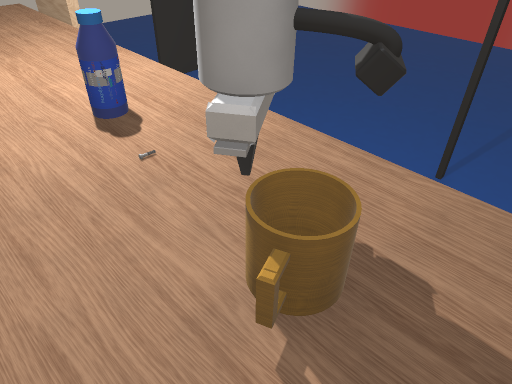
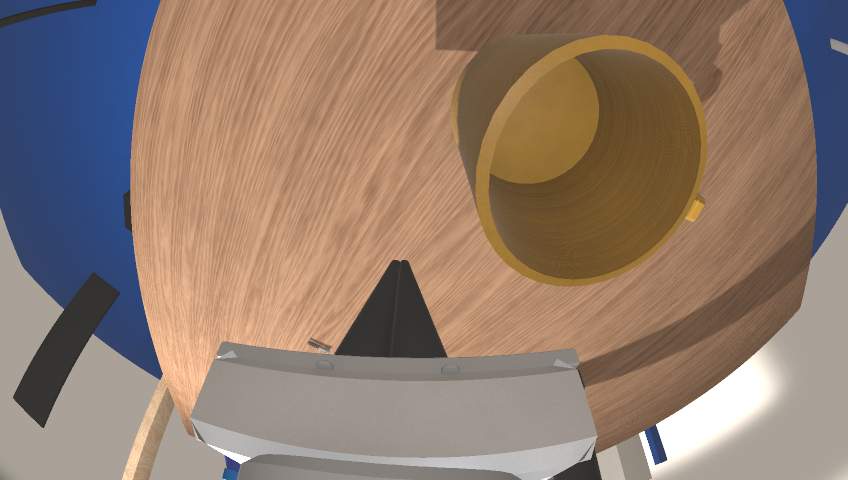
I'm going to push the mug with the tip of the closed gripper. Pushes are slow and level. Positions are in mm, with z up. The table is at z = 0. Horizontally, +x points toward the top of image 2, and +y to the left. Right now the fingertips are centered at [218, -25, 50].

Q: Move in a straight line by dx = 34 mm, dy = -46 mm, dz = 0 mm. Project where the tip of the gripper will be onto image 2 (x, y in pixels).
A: [520, 195]

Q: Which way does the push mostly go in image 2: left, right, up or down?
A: right

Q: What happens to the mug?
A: It slides along with almost no turn.

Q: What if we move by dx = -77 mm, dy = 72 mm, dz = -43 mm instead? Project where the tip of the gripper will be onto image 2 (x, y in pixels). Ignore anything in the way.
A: [311, 305]

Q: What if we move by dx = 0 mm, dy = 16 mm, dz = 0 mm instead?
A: [362, 265]

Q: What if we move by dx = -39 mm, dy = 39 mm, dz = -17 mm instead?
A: [337, 297]

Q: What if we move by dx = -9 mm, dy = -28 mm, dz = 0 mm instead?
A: [463, 280]
